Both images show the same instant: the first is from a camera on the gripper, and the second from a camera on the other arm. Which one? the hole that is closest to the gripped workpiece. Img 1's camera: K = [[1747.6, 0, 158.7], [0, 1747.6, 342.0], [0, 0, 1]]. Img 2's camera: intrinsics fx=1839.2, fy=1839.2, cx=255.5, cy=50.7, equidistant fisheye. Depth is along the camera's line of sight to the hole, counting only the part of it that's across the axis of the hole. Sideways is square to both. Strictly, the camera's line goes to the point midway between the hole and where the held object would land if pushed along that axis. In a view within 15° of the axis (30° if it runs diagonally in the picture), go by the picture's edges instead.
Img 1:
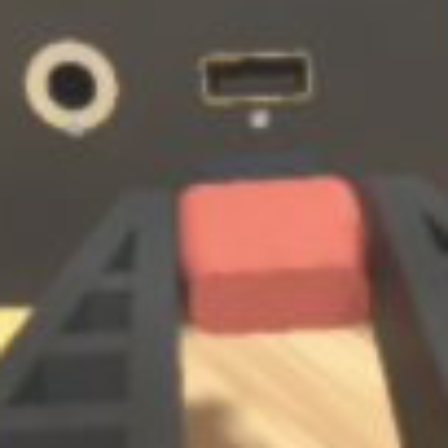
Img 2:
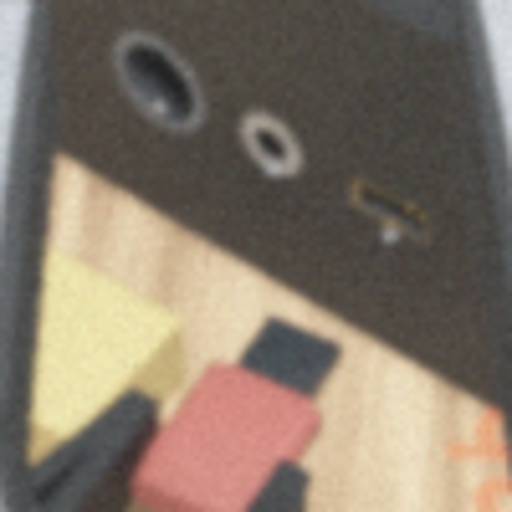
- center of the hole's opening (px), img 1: (256, 77)
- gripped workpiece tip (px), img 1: (259, 173)
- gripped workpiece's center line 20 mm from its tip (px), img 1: (269, 241)
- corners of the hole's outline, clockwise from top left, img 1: (203, 59), (306, 54), (308, 94), (207, 99)
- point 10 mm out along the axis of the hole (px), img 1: (246, 103)
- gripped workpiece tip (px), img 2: (306, 336)
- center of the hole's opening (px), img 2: (391, 211)
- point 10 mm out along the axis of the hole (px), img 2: (352, 250)
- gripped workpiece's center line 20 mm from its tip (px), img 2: (238, 435)
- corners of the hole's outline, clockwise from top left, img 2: (358, 181), (426, 218), (425, 241), (358, 204)
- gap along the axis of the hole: 25.2 mm
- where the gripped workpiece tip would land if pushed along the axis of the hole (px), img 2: (407, 233)
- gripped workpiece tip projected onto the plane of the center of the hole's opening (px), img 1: (282, 100)
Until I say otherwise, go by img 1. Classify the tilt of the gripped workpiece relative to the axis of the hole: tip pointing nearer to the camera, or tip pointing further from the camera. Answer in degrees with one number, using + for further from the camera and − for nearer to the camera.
4
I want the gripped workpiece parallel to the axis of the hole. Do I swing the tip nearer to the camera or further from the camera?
nearer
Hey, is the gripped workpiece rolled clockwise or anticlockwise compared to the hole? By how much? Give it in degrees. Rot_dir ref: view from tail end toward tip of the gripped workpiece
clockwise, 2 degrees
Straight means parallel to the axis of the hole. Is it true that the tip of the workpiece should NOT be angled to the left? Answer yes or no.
yes
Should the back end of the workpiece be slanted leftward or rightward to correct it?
It should be slanted leftward.
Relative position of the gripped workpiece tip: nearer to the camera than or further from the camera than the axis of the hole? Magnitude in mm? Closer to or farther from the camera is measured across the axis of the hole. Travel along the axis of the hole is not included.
further, 1.6 mm
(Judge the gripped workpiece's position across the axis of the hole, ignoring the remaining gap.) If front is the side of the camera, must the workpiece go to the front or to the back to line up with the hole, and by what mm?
To the front, 1.6 mm.
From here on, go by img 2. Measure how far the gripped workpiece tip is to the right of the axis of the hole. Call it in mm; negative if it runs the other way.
4.1
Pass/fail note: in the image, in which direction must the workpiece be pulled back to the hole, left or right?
Left
